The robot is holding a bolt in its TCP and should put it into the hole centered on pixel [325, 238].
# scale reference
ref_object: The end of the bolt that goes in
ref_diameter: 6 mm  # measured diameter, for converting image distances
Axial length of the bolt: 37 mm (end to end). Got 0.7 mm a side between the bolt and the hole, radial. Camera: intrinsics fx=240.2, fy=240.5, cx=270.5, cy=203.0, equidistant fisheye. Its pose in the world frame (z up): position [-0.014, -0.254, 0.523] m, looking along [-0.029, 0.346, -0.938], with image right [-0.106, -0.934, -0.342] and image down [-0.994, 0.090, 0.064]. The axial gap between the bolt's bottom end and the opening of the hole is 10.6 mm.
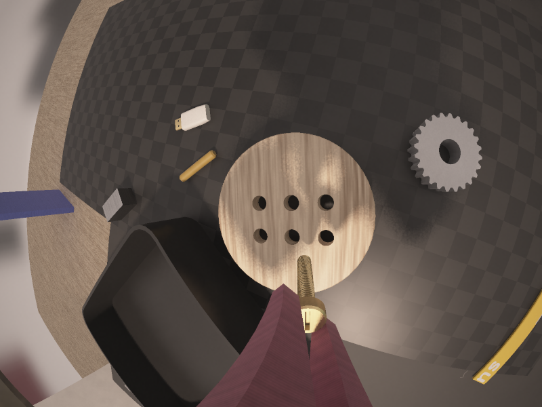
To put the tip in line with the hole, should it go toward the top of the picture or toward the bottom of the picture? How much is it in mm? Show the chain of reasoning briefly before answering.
Tip at [304, 260], hole at [325, 238]
Gap along the axis ≈ 10.6 mm
Pushed straight in, it lands at [308, 254]
Its miss has a component of 17.2 px toward the bottom of the picture
Scale that way ≈ 2.12 px/mm
Offset = 17.2 / 2.12 = 8.1 mm
Answer: Up, 8.1 mm
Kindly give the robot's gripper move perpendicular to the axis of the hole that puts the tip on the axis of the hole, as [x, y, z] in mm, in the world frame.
[7.2, -8.5, 0.0]
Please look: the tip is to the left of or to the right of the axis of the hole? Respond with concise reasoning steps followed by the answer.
Tip at [304, 260], hole at [325, 238]
Gap along the axis ≈ 10.6 mm
Pushed straight in, it lands at [308, 254]
Its miss has a component of 16.4 px left
Scale that way ≈ 2.15 px/mm
Offset = 16.4 / 2.15 = 7.6 mm
Answer: Left
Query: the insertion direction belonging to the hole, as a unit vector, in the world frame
[0.00, 0.00, -1.00]
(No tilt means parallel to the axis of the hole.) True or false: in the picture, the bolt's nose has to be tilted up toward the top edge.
False
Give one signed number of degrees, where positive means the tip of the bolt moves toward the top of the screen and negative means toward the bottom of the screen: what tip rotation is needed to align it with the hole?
-12
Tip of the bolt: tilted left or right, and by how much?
Left by 14°
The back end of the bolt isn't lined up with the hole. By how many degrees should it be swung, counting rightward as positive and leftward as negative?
-14°
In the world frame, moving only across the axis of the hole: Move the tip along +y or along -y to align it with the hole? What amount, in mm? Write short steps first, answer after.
Move right ≈ 7.6 mm, along [-0.11, -0.99, 0.00]
Move toward the bottom of the picture ≈ -8.1 mm, along [-0.99, 0.11, 0.00]
y: 7.6 × -0.99 + -8.1 × 0.11 = -8.4 mm
Answer: -y, 8.4 mm
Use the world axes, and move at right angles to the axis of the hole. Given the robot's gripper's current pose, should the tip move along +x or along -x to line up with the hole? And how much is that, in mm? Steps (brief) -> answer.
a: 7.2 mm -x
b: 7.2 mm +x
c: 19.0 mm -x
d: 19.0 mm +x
Move right ≈ 7.6 mm, along [-0.11, -0.99, 0.00]
Move toward the bottom of the picture ≈ -8.1 mm, along [-0.99, 0.11, 0.00]
x: 7.6 × -0.11 + -8.1 × -0.99 = 7.2 mm
Answer: b
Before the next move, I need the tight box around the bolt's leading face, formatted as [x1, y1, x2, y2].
[297, 254, 310, 266]
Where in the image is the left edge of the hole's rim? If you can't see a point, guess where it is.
[317, 237]
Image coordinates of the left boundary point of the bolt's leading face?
[297, 261]
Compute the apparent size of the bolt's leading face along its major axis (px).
14 px
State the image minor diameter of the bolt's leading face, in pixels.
12 px
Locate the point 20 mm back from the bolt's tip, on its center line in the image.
[305, 288]
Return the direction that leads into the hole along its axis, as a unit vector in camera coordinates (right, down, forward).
[0.34, -0.06, 0.94]
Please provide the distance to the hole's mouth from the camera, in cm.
10.9 cm
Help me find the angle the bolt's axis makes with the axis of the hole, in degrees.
18 degrees
